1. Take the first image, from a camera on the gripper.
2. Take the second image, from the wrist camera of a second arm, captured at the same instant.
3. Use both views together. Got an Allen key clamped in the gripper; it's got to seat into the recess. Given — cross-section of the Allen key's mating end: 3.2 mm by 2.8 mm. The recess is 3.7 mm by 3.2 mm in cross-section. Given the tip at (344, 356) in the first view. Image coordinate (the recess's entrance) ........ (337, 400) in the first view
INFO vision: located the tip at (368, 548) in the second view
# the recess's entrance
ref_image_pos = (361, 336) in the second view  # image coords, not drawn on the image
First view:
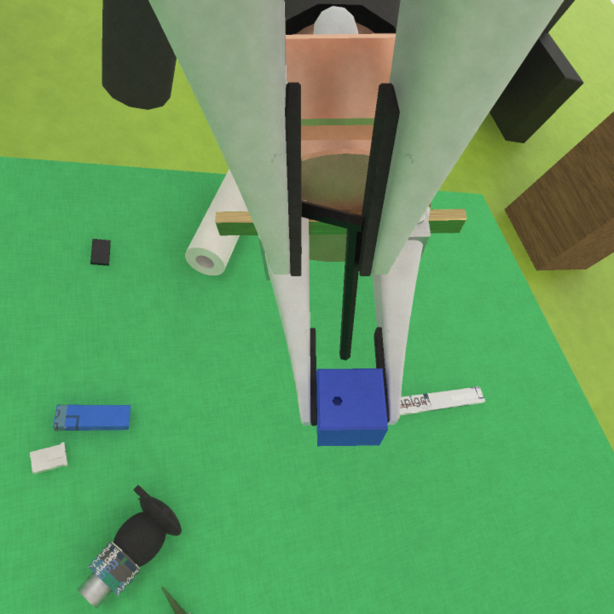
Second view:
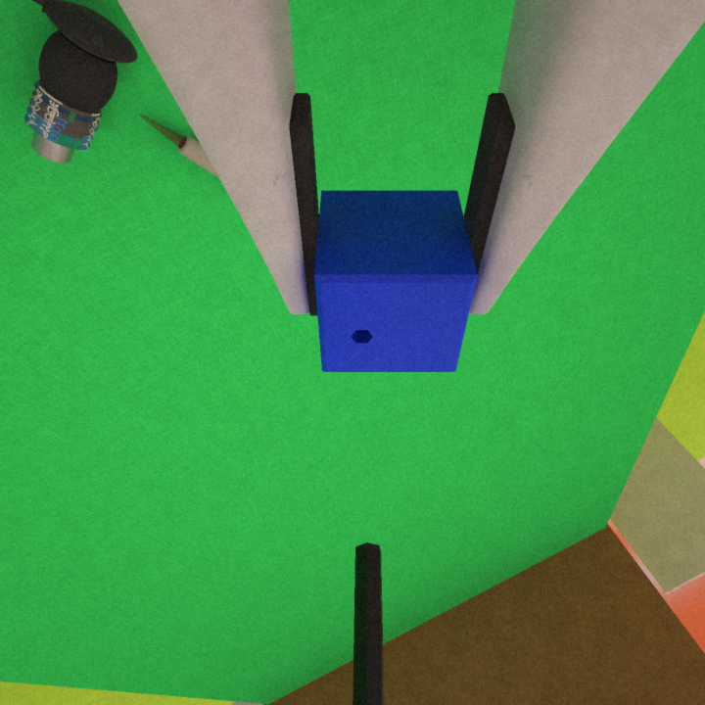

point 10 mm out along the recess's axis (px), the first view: (338, 391)
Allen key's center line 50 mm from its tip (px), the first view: (355, 226)
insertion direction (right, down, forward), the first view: [0.00, 0.50, 0.86]
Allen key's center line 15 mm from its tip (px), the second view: (368, 698)
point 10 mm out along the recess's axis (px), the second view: (362, 385)
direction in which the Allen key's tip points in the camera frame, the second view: [0.01, -0.67, 0.74]
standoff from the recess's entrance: 35 mm
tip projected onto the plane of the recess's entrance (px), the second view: (365, 331)
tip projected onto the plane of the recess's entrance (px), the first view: (338, 397)
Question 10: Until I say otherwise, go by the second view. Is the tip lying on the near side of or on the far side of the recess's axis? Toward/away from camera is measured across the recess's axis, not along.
near side
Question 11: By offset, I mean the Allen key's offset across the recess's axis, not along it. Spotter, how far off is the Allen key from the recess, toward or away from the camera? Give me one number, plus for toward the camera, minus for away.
+1 mm
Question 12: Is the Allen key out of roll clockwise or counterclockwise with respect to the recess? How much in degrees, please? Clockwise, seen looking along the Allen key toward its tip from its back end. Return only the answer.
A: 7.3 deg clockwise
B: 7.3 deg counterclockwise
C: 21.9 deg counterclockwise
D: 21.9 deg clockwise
D
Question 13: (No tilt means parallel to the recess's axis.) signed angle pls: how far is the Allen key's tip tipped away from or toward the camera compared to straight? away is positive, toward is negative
+6.0°
